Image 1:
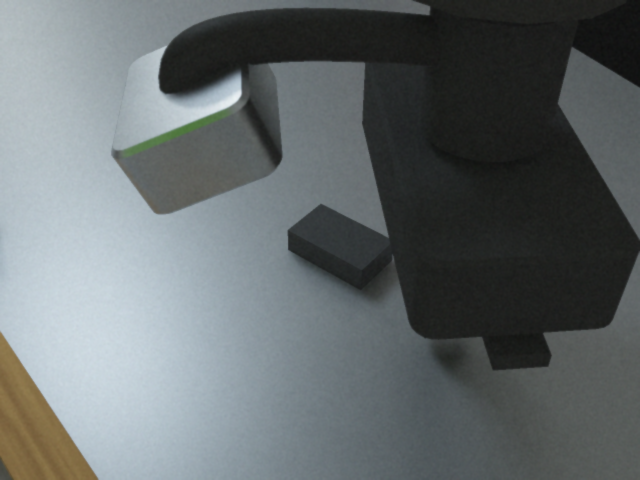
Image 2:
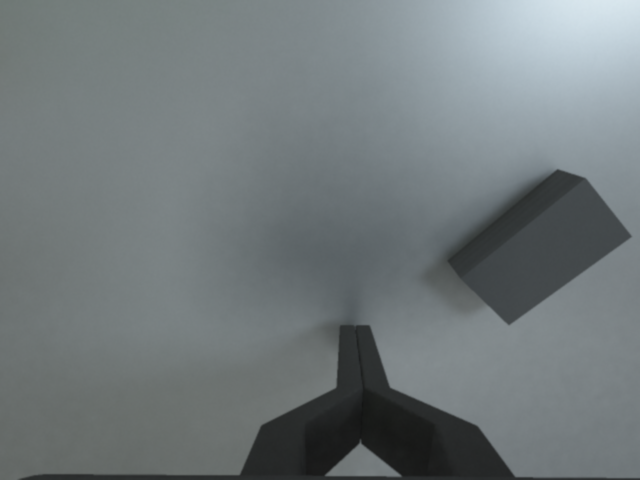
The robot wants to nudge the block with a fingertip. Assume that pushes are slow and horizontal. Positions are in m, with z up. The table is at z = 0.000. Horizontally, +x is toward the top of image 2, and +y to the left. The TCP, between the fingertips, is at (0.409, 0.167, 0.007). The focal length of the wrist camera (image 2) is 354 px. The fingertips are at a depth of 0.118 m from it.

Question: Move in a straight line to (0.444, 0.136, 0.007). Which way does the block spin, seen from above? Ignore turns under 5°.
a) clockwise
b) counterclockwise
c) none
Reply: a
